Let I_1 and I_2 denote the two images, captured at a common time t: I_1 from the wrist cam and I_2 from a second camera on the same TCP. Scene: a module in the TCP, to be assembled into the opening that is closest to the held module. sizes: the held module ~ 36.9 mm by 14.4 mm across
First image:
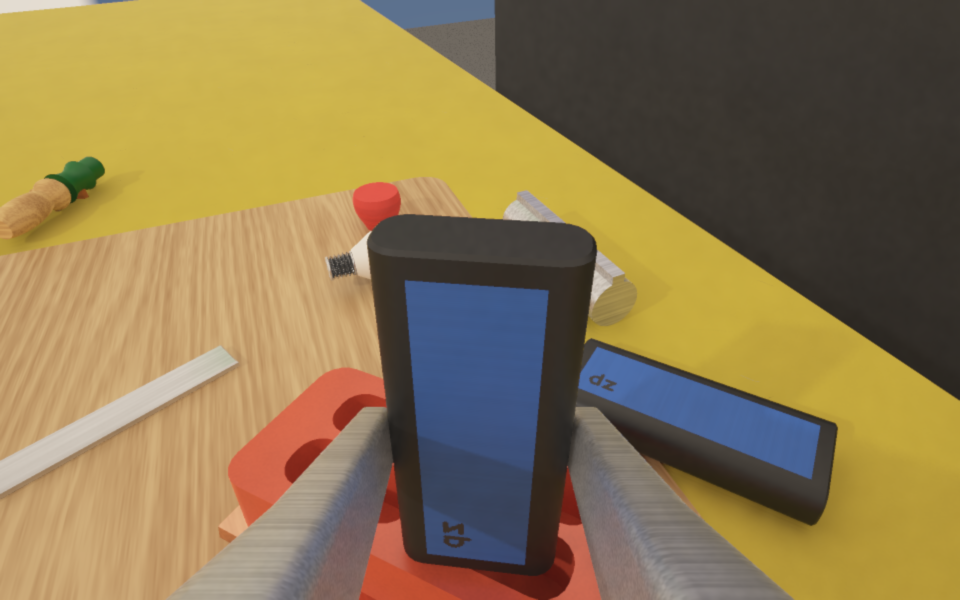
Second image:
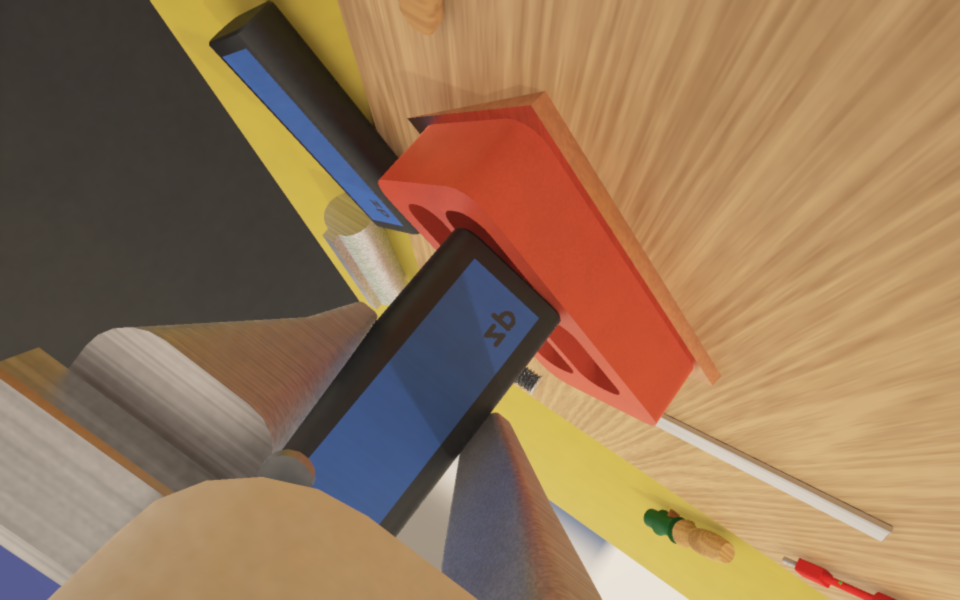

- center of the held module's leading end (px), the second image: (508, 274)

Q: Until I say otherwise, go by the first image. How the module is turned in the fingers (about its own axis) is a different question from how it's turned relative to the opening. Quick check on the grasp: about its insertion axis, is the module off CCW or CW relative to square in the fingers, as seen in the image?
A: CW

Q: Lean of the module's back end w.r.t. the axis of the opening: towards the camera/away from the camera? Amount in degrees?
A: 0 degrees

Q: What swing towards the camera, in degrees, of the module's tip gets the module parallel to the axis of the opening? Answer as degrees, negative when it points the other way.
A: 0
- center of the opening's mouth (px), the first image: (494, 542)

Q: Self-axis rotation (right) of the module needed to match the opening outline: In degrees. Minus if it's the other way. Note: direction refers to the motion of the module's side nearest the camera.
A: -19

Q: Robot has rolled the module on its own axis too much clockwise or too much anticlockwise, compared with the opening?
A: anticlockwise
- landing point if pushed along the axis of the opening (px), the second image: (510, 273)
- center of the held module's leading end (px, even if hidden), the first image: (479, 543)
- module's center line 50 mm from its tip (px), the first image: (480, 392)
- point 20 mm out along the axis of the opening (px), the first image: (495, 490)

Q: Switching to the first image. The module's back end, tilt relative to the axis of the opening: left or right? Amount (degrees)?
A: 0 degrees
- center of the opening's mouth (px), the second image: (499, 264)

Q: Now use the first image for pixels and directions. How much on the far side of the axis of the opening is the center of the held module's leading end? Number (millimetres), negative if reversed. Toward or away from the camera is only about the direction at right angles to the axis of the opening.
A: -0.8

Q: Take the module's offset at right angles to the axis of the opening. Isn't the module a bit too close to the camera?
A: Yes
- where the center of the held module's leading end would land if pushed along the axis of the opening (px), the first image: (479, 544)
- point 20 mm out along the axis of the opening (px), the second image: (451, 323)

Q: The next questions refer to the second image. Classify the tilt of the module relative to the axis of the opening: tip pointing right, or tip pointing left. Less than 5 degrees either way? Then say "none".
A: none

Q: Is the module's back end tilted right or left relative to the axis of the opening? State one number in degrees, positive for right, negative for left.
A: 0
